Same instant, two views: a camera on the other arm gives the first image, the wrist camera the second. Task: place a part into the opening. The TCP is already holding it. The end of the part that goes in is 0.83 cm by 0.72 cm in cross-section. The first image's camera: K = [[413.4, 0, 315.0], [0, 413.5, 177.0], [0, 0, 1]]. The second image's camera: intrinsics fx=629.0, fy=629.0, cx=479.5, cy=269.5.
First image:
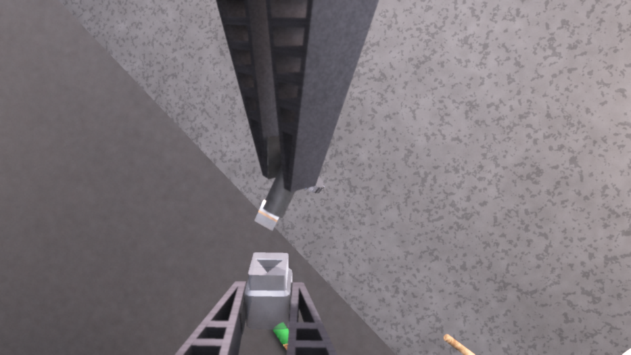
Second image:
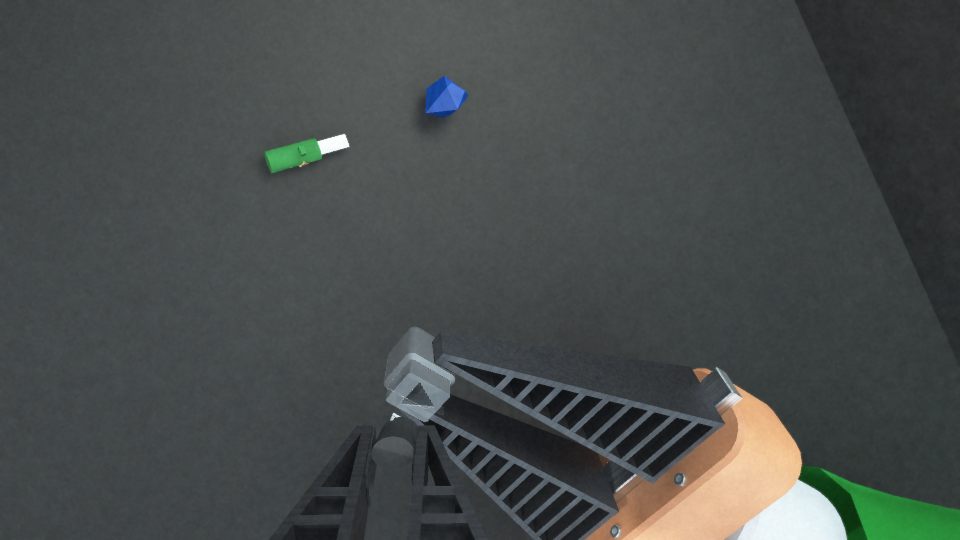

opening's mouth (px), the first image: (269, 263)
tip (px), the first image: (265, 225)
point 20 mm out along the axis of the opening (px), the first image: (267, 215)
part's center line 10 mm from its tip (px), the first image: (277, 201)
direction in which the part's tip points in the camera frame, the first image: [-0.43, 0.90, 0.04]
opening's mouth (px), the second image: (417, 398)
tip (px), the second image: (401, 426)
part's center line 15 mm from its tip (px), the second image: (397, 439)
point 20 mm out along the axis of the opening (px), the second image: (413, 445)
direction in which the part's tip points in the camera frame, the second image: [-0.05, 0.03, 1.00]
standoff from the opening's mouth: 13.9 mm
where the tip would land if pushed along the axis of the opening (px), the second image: (405, 395)
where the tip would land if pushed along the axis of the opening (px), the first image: (266, 258)
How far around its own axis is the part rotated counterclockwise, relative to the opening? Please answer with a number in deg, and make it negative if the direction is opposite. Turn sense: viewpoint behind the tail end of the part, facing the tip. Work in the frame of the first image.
+36.3
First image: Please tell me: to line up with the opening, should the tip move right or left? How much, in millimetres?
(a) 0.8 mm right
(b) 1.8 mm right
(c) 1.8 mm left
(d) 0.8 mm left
a
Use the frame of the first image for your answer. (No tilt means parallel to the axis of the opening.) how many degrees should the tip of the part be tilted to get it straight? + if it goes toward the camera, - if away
-15.1°
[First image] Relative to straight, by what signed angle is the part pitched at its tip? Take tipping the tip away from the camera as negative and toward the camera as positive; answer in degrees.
+15.1°
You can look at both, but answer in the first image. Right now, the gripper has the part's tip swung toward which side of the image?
Left
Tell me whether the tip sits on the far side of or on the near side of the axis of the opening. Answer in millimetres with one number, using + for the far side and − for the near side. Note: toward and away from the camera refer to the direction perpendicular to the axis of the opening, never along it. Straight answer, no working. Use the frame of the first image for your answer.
+3.8
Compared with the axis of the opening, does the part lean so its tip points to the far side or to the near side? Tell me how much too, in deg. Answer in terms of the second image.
30.0 degrees to the far side
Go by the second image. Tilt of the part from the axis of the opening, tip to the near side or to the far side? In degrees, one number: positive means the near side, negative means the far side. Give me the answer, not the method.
-30.0
